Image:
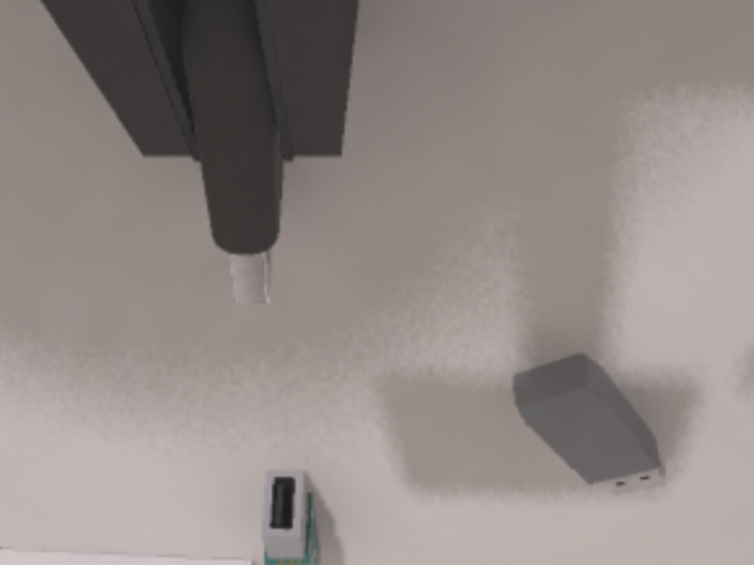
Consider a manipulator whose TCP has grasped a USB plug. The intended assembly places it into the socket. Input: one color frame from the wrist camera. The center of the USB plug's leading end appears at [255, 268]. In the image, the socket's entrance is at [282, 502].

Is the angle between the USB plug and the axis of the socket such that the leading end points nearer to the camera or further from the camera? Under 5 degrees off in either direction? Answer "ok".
ok
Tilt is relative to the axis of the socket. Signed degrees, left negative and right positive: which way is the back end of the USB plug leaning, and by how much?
+3°
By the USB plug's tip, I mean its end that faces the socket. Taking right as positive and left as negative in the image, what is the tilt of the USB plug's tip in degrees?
-3°
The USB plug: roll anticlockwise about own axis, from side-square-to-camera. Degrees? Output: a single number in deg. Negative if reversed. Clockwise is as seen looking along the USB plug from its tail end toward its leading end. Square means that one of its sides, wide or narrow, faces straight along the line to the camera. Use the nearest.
-8
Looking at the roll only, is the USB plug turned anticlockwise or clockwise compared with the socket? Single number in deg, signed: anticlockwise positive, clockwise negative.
0
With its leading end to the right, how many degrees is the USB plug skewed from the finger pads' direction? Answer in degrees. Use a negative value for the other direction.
-3
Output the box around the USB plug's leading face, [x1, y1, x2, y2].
[234, 233, 274, 305]
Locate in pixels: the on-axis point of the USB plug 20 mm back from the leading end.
[244, 153]
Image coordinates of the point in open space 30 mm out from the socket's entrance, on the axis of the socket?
[268, 440]
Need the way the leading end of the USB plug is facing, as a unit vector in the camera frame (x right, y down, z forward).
[-0.04, 0.46, 0.89]
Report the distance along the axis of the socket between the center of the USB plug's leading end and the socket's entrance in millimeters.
80.0 mm
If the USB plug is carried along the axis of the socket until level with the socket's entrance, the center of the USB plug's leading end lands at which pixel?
[298, 502]
